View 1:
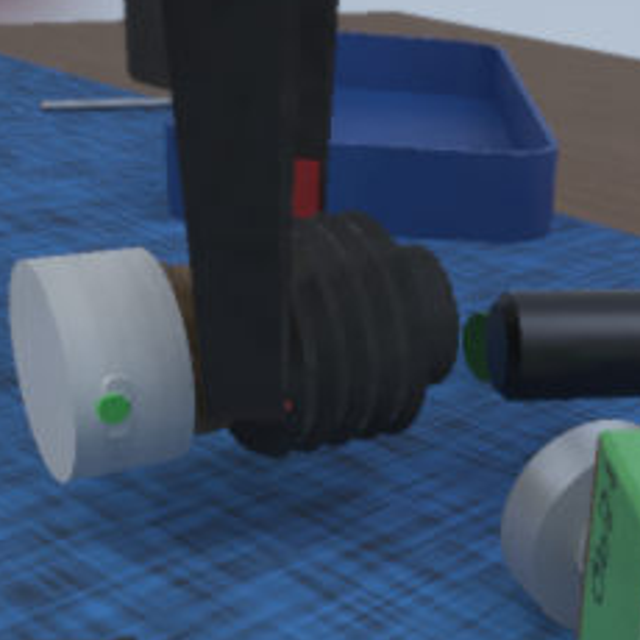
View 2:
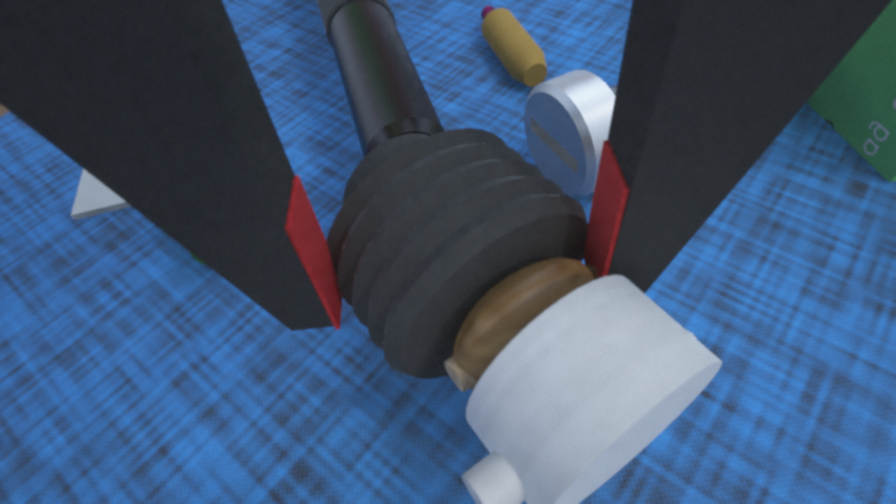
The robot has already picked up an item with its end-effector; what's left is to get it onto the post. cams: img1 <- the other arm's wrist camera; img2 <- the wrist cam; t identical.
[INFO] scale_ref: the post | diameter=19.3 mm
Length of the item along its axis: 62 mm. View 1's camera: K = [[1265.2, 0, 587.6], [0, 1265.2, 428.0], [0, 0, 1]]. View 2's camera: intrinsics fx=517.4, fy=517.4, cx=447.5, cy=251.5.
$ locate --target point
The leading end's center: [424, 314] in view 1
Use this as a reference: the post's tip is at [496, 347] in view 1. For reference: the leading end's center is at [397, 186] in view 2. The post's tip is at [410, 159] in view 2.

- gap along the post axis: 11.7 mm
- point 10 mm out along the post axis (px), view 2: [421, 189]
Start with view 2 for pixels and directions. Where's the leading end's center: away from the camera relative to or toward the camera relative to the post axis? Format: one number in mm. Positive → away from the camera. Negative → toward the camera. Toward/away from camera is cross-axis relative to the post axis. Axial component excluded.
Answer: -4.8
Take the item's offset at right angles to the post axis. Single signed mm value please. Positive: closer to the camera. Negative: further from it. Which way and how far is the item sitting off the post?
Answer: 4.8
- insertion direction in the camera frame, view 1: [0.95, -0.04, 0.32]
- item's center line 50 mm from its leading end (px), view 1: [128, 359]
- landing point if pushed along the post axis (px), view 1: [490, 313]
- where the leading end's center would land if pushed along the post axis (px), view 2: [385, 150]
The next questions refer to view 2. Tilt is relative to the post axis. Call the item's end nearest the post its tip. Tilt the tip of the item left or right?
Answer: Right
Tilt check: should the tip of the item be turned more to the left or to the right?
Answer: right
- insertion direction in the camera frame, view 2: [-0.28, -0.74, 0.61]
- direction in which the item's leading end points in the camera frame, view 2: [-0.56, -0.63, 0.54]
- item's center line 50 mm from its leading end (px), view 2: [569, 375]
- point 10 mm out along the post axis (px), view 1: [438, 348]
